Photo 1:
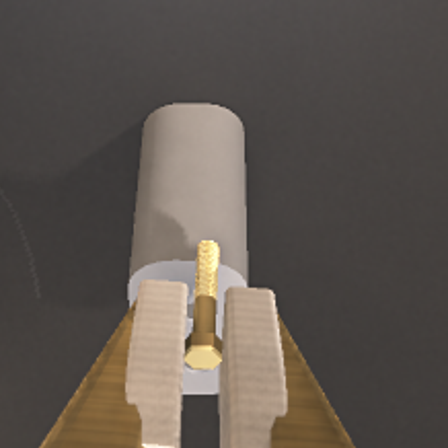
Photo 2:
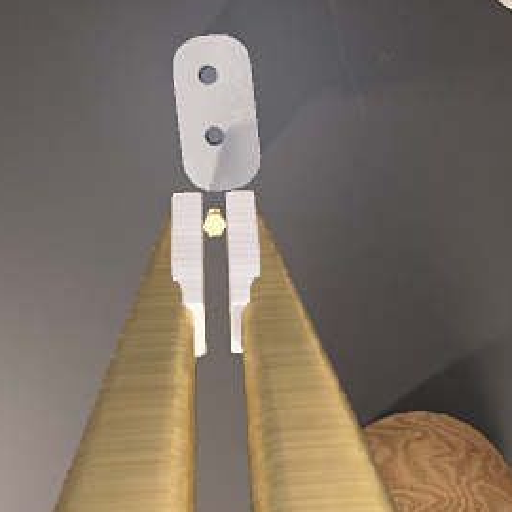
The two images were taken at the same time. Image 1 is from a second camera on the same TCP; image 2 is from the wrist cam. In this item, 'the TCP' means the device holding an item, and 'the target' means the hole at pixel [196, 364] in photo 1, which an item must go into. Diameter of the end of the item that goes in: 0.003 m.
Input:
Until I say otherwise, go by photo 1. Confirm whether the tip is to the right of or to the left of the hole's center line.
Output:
right
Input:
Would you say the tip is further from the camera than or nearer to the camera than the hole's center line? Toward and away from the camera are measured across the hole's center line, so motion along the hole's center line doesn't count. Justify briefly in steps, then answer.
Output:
Tip at (208, 246), hole at (196, 364)
Gap along the axis ≈ 1.5 mm
Pushed straight in, it lands at (208, 237)
Its miss has a component of 126.6 px nearer to the camera
Scale that way ≈ 4.05 px/mm
Offset = 126.6 / 4.05 = 31.3 mm
Answer: nearer
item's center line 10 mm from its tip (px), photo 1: (205, 310)
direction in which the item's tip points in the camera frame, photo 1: [0.06, -0.60, 0.79]
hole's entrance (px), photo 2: (208, 74)
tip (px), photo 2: (213, 214)
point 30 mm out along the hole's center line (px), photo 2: (203, 71)
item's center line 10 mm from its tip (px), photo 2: (214, 220)
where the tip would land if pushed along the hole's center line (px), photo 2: (214, 213)
